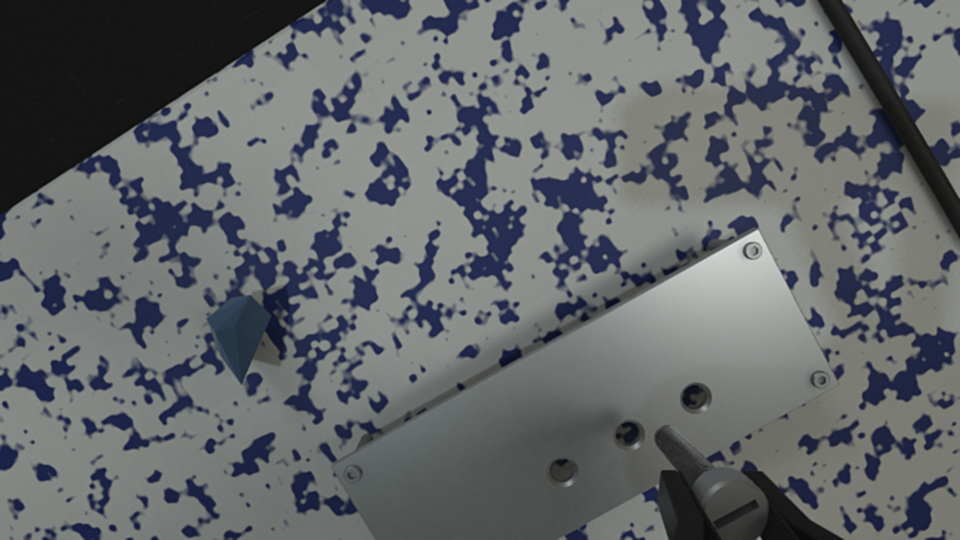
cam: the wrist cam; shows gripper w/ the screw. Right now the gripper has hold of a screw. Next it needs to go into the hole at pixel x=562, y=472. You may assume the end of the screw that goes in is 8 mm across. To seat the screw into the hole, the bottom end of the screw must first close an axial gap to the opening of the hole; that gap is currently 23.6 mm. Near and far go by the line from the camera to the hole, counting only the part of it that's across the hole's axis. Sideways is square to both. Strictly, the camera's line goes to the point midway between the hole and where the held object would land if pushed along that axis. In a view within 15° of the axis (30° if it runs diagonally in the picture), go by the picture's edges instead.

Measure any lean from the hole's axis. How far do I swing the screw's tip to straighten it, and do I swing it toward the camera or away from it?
2.6°, toward the camera
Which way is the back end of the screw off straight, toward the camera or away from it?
Toward the camera, by 2.6°.
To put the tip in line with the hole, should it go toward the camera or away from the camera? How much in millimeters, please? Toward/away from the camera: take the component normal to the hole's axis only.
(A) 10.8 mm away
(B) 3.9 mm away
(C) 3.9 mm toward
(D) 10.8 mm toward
B
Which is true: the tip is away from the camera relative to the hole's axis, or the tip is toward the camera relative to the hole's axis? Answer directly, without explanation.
toward
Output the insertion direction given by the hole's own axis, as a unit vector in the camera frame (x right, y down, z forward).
[-0.02, -0.08, 1.00]
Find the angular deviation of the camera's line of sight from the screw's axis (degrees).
24.5°
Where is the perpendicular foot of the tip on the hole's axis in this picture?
(575, 505)
